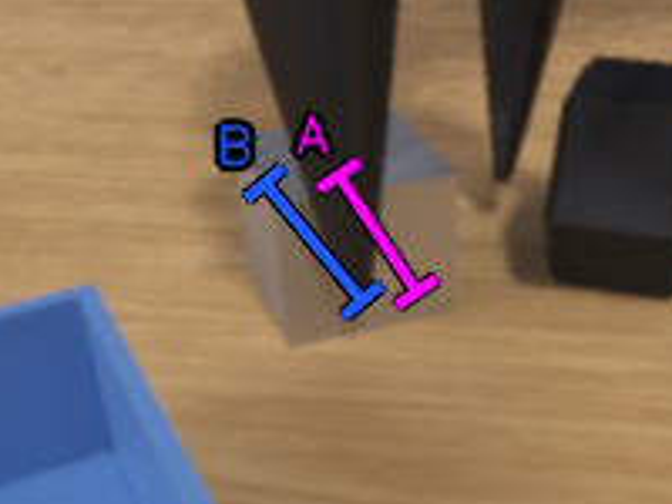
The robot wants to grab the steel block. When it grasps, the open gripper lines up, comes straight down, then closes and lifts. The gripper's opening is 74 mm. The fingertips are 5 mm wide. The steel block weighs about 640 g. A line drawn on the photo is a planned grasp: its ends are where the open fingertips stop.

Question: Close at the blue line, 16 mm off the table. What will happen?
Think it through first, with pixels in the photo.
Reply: Open fingertips: (264, 183) and (362, 300)
Way in: clear.
The fingers overlap it by 24 mm from their tips.
Width at the pads: 44 mm
Once gripped, the pads press on it about 5° from head-on.
Weight: about 640 g
Center of mass: (344, 224), 8 mm horizontally from the middle of where it's gripped
The pads can hold that.
Answer: It's held firmly, and lifts cleanly.
